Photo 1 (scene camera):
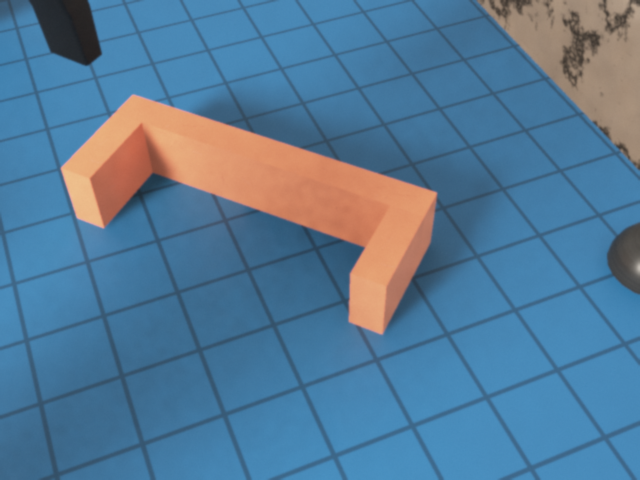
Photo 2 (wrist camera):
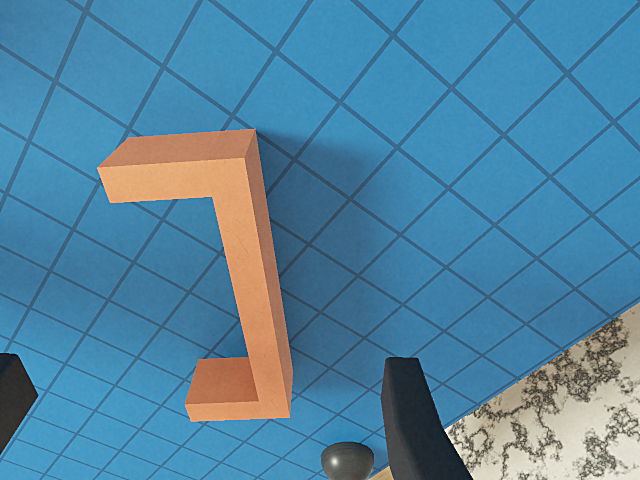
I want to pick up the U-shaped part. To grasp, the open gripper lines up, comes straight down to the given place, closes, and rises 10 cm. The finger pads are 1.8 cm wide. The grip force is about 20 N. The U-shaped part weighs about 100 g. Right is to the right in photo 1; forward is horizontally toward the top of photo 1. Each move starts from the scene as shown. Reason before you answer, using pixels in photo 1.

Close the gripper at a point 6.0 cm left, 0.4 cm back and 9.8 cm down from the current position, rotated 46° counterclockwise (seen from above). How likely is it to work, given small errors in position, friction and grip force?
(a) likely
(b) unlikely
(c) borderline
Open fingertips: (61, 105) and (76, 241)
Their height above the table: 0.6 cm
Way in: clear.
The fingers overlap it by 2.6 cm from their tips.
They only catch its edge, so the first finger pushes it aside.
Answer: b

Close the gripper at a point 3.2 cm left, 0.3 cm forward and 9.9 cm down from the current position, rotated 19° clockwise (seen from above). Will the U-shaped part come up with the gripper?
Open fingertips: (38, 208) and (210, 118)
Their height above the table: 0.5 cm
Way in: clear.
The fingers overlap it by 2.7 cm from their tips.
They meet a corner or a slope.
That's too steep for friction to hold.
Answer: No

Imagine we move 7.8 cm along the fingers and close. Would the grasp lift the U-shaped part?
Open fingertips: (123, 196) and (247, 75)
Their height above the table: 2.6 cm
Way in: clear.
The fingers overlap it by 0.6 cm from their tips.
Width at the pads: 1.5 cm
Once gripped, the pads press on it head-on.
Weight: about 100 g
Center of mass: (260, 190), 4.4 cm horizontally from the middle of where it's gripped
The pads can hold that.
Answer: Yes.

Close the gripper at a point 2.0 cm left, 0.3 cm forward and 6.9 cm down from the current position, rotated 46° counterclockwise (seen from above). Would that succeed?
Open fingertips: (132, 51) and (160, 184)
Their height above the table: 3.4 cm
Way in: clear.
Between the pads: nothing. They close 0.2 cm short of it.
Answer: No

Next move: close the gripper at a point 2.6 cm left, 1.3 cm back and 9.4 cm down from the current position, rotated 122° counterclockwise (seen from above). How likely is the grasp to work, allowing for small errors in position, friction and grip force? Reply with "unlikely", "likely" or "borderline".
Open fingertips: (32, 178) and (240, 173)
Their height above the table: 1.0 cm
Way in: a finger hits the U-shaped part at (236, 151).
Answer: unlikely
